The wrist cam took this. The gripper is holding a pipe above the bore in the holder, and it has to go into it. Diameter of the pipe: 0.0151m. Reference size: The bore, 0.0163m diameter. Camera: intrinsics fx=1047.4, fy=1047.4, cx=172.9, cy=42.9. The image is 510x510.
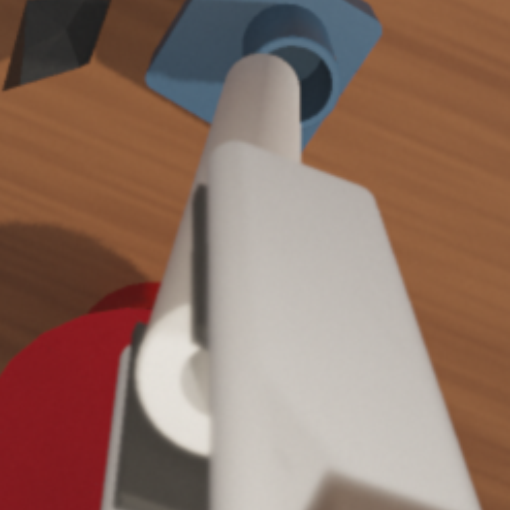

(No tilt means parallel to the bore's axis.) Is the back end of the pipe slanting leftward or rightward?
It slants leftward.

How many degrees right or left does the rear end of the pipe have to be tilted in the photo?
2° right.

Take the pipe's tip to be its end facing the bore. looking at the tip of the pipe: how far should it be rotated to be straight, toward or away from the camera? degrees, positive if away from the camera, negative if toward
-5°

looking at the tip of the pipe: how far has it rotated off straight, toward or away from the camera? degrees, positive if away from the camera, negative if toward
+5°

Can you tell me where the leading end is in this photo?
[261, 90]

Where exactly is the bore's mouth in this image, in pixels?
[291, 84]

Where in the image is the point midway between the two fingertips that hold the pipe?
[244, 287]

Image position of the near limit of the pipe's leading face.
[257, 53]

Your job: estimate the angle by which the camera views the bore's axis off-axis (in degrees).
17 degrees

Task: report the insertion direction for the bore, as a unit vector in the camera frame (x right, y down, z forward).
[0.06, -0.25, 0.97]

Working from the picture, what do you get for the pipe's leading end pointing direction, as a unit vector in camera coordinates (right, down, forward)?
[0.11, -0.17, 0.98]

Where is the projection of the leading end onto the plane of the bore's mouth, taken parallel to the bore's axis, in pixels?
[261, 89]
